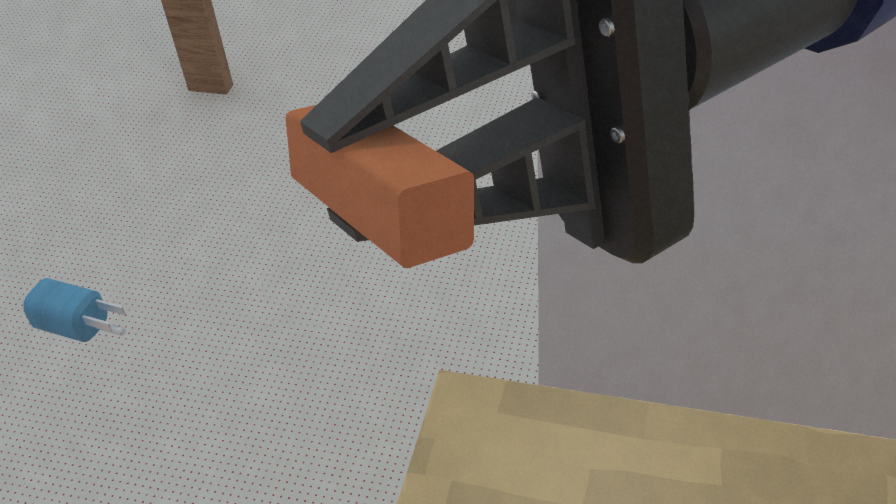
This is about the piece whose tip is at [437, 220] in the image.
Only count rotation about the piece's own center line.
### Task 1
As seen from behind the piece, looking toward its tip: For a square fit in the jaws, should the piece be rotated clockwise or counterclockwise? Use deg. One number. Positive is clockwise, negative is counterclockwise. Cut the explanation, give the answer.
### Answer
12
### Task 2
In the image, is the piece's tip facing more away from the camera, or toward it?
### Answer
Toward
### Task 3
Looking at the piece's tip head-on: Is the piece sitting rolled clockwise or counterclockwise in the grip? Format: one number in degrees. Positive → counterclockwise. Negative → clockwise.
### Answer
-12
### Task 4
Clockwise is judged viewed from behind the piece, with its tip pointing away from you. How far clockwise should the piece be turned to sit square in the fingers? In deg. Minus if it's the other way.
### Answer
12
